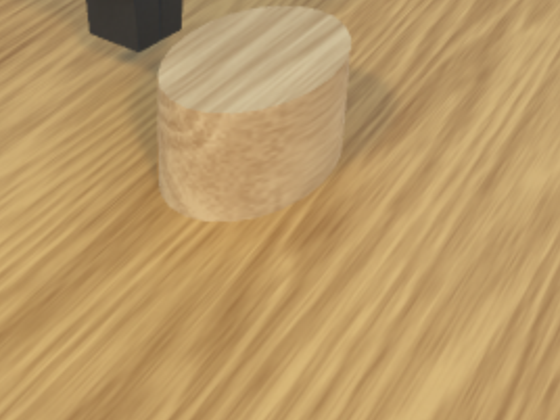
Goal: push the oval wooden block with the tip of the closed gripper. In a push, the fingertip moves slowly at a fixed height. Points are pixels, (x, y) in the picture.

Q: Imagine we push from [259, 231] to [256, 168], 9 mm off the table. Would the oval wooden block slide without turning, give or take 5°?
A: Yes
